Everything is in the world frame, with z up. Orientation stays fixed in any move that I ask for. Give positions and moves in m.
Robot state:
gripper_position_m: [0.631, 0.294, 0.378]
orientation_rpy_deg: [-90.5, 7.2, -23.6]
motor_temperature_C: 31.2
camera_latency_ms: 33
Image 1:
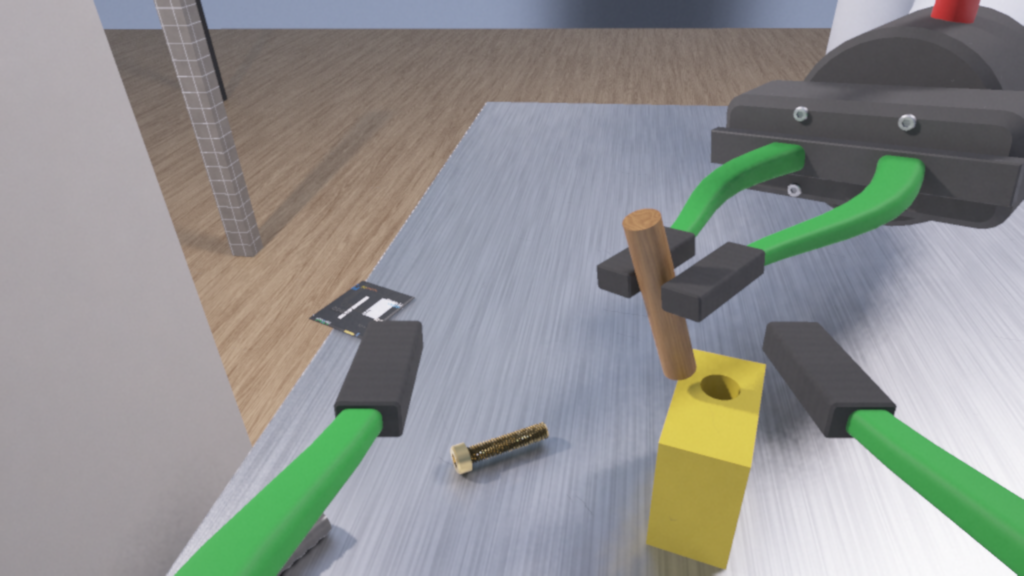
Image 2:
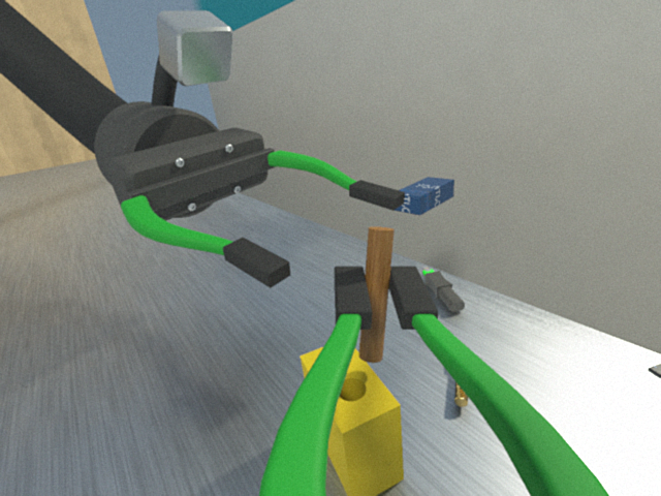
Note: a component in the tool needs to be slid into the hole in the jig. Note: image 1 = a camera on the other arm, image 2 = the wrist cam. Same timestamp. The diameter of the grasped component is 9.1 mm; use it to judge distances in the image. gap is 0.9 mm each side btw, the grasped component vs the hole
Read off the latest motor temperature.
31.2 C
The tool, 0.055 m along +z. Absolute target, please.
[0.631, 0.294, 0.433]
